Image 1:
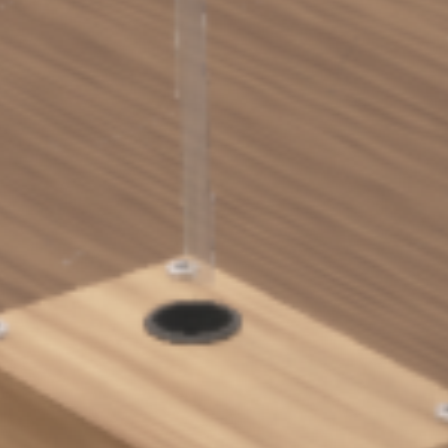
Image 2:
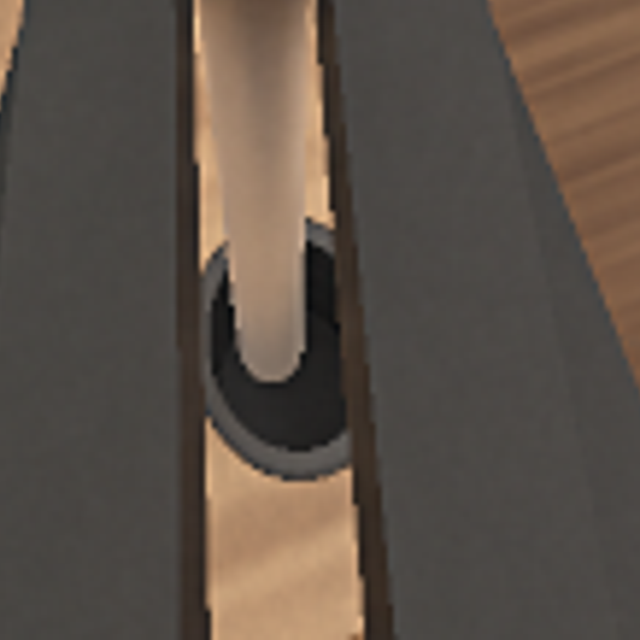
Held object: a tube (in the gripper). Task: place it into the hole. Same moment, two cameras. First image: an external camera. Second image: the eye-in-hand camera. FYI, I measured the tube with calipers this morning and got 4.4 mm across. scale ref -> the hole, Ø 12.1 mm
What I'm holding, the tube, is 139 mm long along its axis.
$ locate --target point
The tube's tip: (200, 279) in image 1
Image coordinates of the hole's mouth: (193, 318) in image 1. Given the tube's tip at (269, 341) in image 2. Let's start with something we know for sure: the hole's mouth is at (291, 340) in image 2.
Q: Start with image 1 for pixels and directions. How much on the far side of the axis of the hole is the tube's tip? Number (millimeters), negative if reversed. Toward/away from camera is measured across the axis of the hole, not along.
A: -1
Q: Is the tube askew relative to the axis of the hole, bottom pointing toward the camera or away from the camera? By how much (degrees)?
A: 0 degrees
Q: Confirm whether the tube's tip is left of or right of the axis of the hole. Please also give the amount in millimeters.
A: right, 1 mm
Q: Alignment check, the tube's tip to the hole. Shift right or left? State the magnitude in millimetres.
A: left, 1 mm
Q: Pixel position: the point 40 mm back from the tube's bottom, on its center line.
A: (189, 20)
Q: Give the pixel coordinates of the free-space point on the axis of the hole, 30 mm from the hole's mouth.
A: (185, 128)
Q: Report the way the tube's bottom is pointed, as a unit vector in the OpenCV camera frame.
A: [-0.02, 0.83, 0.55]
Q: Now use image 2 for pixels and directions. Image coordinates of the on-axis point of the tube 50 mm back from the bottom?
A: (261, 178)
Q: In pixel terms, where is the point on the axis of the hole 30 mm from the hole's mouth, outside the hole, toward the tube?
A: (290, 260)
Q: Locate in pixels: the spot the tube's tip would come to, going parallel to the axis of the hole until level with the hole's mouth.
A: (270, 356)
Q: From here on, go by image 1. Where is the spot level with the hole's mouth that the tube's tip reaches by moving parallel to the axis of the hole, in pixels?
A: (201, 321)
